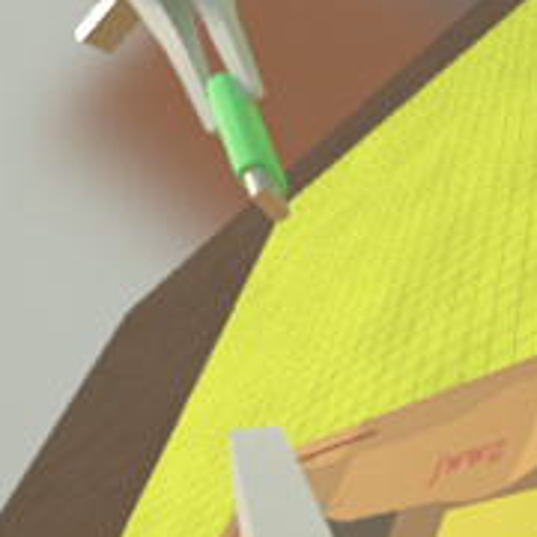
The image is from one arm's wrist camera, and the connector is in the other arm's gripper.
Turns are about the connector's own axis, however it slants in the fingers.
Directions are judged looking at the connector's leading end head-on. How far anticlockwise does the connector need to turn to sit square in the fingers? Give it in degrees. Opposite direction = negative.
+17.7
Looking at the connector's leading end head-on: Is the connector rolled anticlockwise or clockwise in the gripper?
clockwise
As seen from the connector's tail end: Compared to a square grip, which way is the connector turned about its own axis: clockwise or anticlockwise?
anticlockwise
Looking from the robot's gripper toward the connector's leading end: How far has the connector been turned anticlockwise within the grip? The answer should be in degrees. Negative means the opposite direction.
+17.7
